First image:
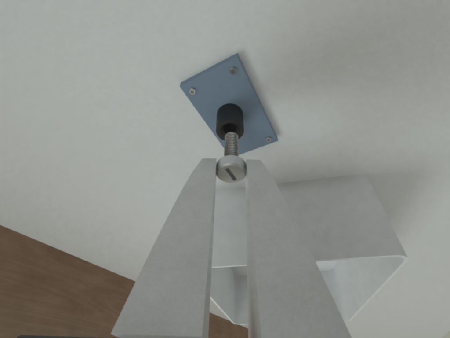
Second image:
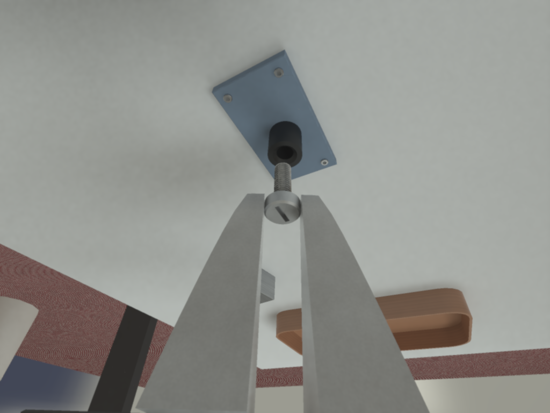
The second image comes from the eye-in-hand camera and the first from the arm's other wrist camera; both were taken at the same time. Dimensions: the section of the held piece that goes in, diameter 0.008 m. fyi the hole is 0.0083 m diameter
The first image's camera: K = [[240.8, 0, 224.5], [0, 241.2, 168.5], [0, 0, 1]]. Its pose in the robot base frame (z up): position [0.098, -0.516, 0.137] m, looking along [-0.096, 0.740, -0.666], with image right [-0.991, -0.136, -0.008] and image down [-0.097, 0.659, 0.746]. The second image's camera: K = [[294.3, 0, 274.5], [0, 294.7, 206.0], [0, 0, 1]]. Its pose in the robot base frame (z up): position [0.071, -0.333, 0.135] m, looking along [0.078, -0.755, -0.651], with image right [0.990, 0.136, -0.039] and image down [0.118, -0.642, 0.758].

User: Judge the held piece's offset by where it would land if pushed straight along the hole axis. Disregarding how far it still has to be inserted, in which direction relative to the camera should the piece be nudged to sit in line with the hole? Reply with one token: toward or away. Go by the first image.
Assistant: away
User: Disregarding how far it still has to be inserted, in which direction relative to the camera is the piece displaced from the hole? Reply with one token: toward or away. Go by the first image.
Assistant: toward
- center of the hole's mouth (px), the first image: (230, 130)
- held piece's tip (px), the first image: (231, 137)
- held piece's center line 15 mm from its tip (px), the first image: (231, 155)
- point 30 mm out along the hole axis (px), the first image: (230, 168)
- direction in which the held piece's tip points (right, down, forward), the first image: [0.02, -0.75, 0.66]
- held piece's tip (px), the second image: (282, 168)
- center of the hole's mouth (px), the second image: (284, 155)
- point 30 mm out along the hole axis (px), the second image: (283, 201)
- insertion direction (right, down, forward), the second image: [0.04, -0.76, 0.65]
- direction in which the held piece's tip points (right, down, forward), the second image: [0.02, -0.75, 0.66]
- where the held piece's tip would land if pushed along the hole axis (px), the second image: (283, 158)
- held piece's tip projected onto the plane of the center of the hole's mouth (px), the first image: (231, 128)
